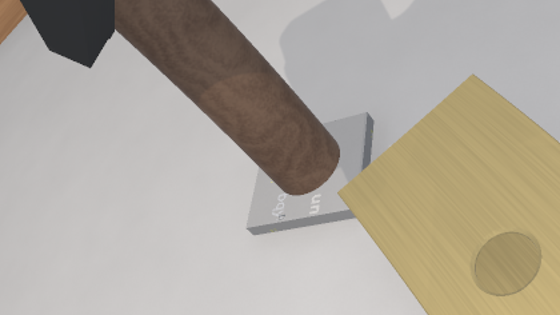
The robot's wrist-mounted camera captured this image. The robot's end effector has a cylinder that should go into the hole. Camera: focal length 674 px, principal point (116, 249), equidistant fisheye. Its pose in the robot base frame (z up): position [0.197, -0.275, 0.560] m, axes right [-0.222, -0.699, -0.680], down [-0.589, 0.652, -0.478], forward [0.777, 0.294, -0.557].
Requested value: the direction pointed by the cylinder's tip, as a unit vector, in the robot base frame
[-0.03, 0.00, -1.00]

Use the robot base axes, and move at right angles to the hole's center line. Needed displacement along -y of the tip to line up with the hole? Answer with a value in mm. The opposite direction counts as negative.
+20.8

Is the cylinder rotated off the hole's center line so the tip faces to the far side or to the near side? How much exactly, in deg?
2° to the near side

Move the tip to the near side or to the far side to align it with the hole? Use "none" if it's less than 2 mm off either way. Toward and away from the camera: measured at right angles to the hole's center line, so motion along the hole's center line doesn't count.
near side

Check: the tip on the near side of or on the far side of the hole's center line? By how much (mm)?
18.8 mm to the far side

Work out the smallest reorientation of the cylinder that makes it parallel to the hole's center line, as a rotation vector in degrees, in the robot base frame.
[0, -2, 0]

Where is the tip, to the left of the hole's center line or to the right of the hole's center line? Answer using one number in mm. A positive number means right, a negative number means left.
-22.8

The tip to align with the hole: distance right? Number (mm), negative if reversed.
+22.8

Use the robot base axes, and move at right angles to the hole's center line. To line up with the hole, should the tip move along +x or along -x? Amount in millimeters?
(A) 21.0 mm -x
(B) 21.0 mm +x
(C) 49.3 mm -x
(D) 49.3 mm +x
A
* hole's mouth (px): (505, 260)
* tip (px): (308, 164)
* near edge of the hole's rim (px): (523, 284)
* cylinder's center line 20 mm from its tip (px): (252, 104)
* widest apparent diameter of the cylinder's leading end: 73 px
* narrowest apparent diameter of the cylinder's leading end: 47 px
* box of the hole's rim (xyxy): [473, 230, 537, 292]
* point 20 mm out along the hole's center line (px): (480, 215)
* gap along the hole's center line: 44.2 mm
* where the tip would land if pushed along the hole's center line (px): (394, 264)
